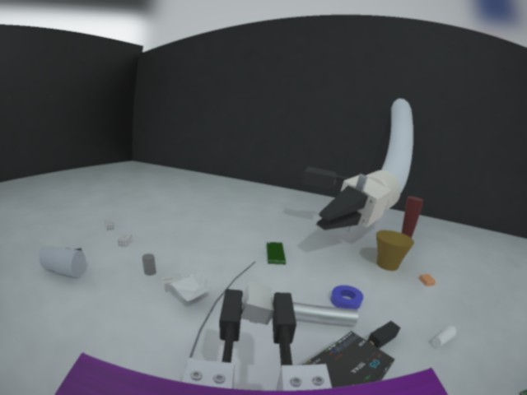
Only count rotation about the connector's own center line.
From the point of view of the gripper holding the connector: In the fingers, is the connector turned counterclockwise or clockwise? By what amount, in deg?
clockwise, 17 deg
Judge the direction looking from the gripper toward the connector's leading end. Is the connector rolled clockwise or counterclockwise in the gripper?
clockwise
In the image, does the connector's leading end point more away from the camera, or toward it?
away
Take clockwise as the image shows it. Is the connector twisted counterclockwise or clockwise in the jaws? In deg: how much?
clockwise, 17 deg
